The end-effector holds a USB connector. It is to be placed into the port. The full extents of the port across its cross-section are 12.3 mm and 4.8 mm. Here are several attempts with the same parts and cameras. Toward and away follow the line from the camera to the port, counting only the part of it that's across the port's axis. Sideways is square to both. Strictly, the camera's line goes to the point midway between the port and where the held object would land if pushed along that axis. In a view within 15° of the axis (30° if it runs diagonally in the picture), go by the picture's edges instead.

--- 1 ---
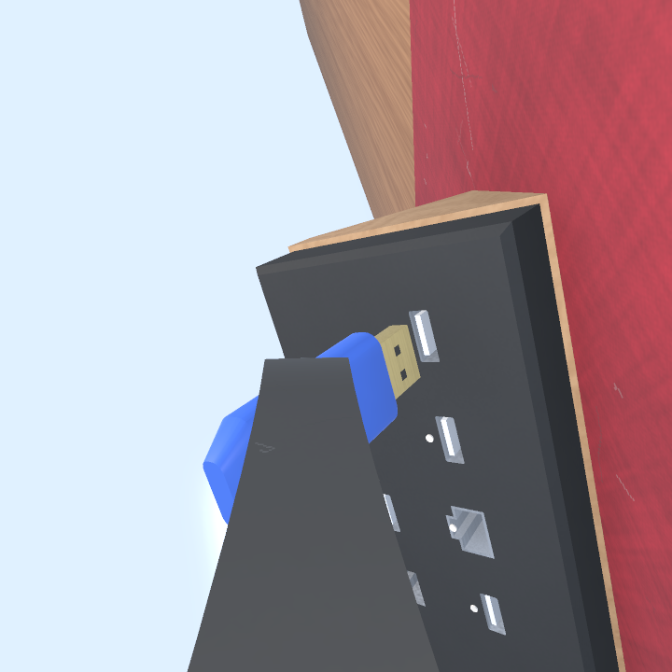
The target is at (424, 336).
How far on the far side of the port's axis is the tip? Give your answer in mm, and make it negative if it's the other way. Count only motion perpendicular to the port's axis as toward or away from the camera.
0.1
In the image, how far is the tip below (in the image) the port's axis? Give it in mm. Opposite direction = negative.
-0.1
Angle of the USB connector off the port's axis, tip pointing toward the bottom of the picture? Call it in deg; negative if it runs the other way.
0

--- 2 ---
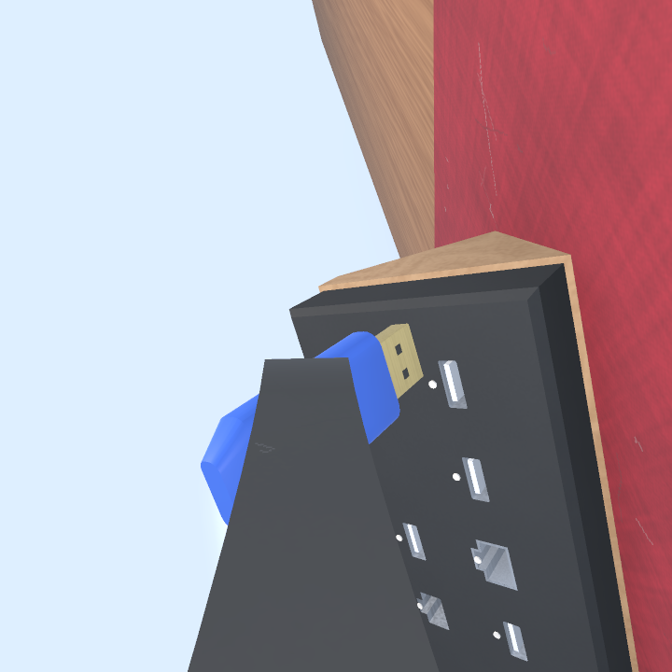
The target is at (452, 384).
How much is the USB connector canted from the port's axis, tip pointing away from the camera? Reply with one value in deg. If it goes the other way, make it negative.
0
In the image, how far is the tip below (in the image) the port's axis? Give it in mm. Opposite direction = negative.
-12.1
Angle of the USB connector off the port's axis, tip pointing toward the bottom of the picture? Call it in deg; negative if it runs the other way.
0

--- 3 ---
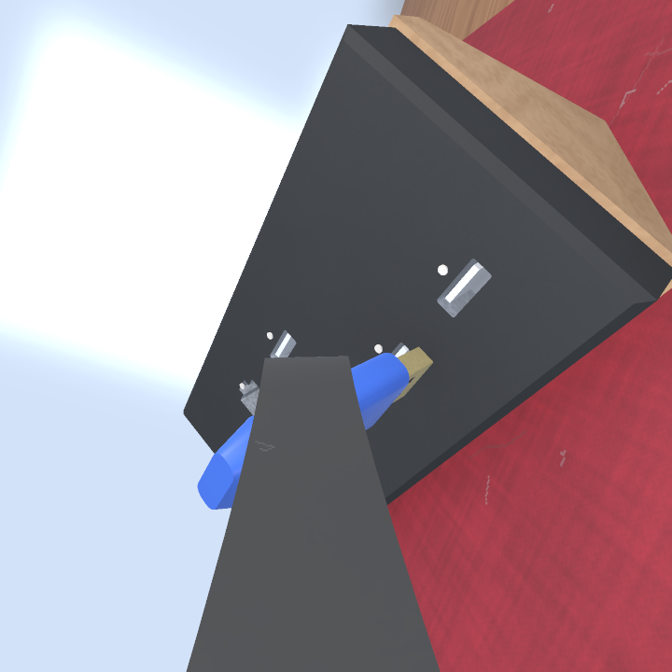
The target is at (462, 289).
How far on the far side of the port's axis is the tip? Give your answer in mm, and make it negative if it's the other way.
20.2
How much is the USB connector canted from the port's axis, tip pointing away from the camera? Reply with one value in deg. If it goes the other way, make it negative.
4
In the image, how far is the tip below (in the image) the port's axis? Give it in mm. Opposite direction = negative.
7.4
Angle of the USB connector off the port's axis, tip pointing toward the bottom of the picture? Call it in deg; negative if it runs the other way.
5

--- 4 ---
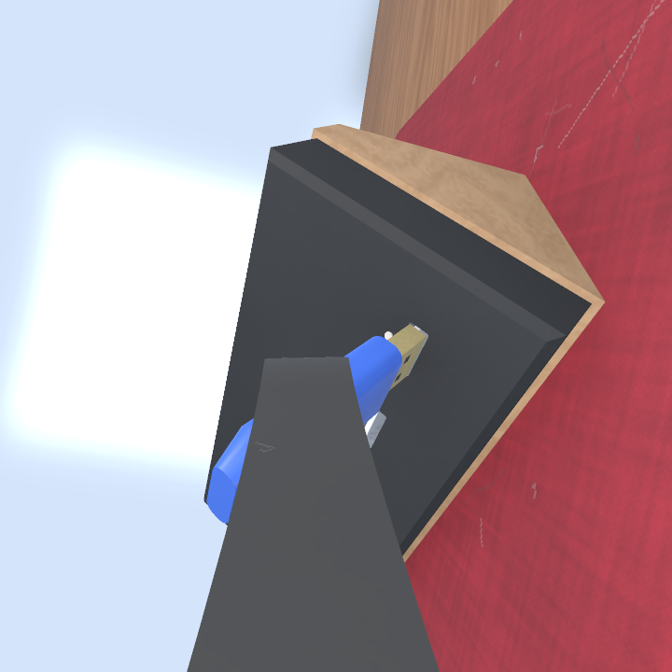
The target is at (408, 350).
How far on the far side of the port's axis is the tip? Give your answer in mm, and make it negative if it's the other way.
0.0
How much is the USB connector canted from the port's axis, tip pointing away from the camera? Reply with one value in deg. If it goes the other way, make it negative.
0
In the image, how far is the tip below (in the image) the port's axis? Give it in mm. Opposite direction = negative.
0.0
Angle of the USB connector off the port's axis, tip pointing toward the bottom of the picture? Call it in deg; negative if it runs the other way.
0

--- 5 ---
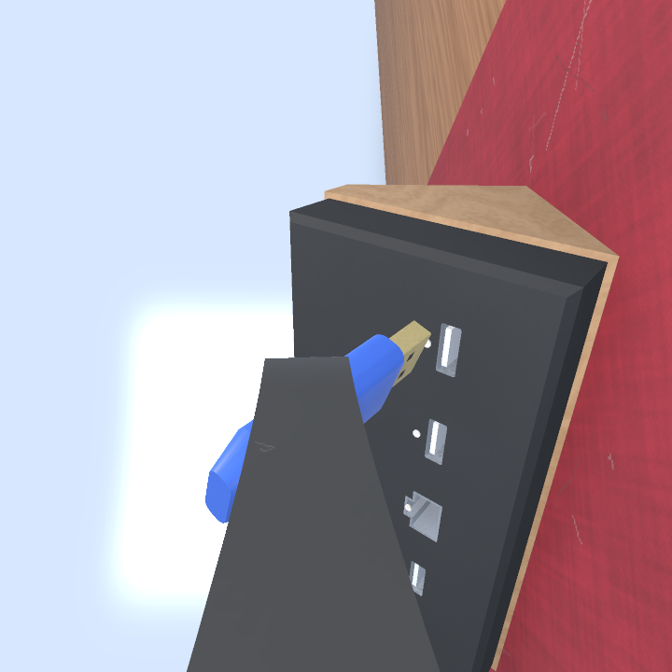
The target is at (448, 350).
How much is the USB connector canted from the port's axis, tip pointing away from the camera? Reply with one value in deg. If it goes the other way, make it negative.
-3
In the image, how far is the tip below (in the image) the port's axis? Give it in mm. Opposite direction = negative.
-5.3
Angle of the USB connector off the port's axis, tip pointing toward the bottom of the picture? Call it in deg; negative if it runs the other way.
0

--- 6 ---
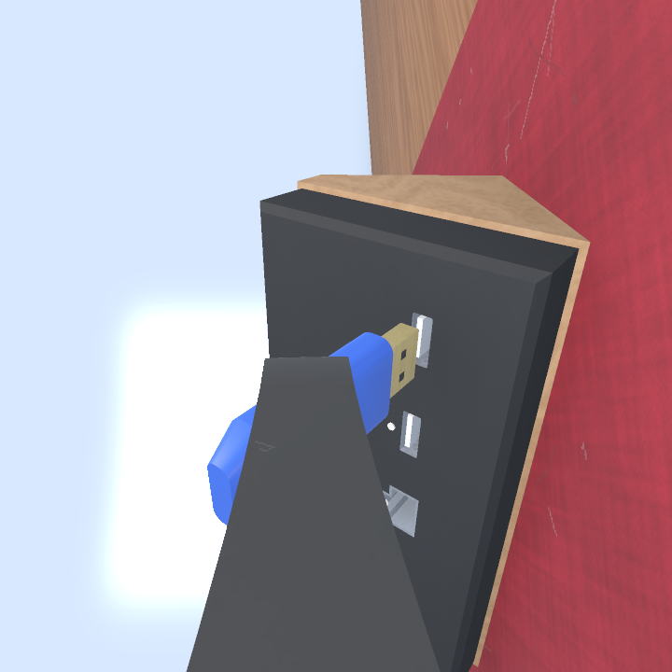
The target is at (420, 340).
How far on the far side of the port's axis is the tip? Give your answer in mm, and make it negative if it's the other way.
0.0
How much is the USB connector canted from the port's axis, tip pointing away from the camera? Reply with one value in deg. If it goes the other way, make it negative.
0
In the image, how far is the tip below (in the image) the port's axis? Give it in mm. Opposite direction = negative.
0.0
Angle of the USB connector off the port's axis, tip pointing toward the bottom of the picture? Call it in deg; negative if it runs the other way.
0
